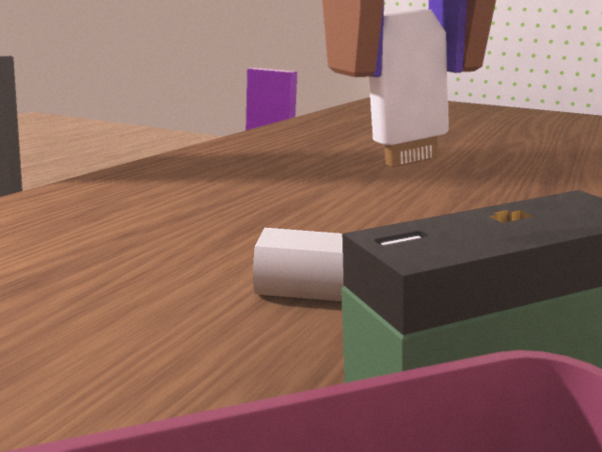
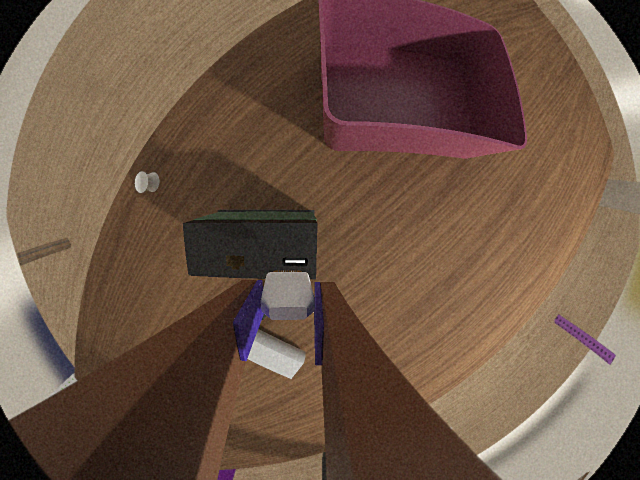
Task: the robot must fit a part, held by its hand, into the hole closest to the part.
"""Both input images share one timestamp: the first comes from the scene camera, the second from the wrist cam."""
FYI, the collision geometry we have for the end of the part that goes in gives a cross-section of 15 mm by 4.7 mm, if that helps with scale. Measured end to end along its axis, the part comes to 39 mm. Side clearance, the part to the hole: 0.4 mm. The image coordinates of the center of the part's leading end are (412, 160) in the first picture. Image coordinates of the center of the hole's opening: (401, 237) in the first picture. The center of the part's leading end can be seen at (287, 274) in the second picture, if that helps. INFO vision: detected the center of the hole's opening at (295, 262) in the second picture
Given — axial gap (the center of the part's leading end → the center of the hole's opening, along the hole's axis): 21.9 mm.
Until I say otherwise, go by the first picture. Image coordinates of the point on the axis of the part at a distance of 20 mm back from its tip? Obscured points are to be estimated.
(408, 87)
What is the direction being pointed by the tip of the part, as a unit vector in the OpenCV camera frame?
[0.10, 0.93, 0.34]
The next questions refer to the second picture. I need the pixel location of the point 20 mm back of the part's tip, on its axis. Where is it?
(287, 291)
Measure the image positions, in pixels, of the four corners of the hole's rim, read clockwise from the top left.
(282, 257), (308, 257), (307, 266), (282, 266)
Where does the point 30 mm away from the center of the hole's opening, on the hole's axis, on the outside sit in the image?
(293, 281)
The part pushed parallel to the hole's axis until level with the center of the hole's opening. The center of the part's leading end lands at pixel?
(289, 261)
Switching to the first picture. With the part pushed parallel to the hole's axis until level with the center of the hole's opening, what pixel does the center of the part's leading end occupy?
(412, 235)
